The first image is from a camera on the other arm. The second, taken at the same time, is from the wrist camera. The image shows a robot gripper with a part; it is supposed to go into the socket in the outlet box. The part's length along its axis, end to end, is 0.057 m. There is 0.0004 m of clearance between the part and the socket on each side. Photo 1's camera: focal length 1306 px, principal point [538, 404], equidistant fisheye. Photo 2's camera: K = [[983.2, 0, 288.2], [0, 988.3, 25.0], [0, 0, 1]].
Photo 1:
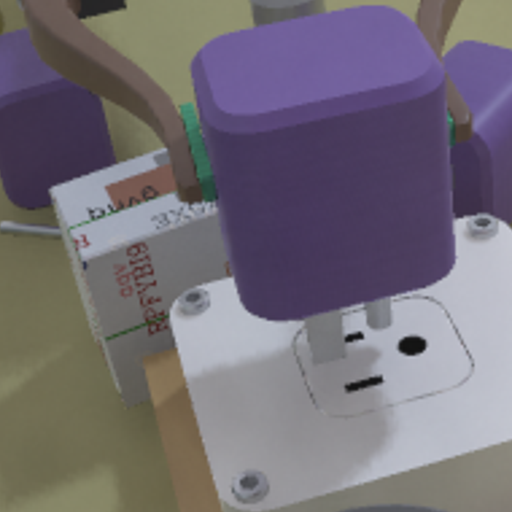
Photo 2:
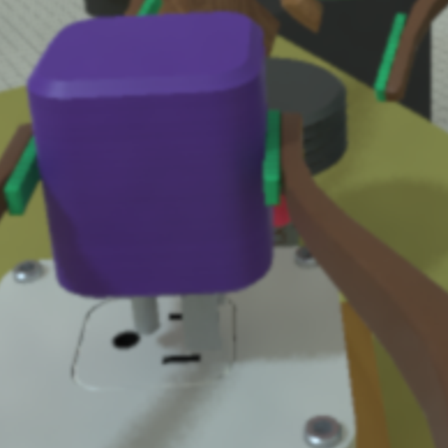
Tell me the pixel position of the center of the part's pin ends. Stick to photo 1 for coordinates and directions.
[348, 331]
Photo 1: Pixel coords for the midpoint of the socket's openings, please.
[381, 353]
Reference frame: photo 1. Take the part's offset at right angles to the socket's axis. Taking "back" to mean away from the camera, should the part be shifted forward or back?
forward
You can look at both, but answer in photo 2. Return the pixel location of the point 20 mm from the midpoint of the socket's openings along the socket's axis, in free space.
[147, 247]
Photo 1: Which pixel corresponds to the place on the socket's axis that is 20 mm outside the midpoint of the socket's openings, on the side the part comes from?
[371, 268]
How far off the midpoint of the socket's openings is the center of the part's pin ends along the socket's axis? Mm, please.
4.6 mm
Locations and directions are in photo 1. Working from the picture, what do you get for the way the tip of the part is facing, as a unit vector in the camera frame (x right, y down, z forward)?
[0.01, 0.72, 0.70]
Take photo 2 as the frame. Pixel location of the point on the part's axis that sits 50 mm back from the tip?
[152, 79]
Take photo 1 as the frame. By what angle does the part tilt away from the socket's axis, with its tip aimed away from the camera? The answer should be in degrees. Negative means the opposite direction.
-1
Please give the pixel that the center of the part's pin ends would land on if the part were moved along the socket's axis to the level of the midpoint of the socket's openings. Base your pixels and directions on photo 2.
[181, 348]
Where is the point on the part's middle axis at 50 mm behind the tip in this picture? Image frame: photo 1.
[317, 91]
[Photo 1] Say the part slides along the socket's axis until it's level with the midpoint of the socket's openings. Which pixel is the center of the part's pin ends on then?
[351, 349]
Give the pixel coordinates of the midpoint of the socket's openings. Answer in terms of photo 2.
[157, 338]
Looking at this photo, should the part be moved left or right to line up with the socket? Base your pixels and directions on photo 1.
It should be moved right.
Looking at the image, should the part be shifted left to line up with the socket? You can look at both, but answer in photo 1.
No
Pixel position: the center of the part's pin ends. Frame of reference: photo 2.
[179, 327]
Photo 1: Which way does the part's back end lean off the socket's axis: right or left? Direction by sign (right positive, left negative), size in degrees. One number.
0
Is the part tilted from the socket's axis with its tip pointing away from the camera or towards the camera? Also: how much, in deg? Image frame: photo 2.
Away, 1 degree
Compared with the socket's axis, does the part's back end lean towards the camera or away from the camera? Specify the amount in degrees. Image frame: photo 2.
Towards, 1 degree
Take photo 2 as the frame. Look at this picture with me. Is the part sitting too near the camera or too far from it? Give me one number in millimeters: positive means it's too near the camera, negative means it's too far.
+3.9 mm
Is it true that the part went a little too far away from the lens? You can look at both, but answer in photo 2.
No
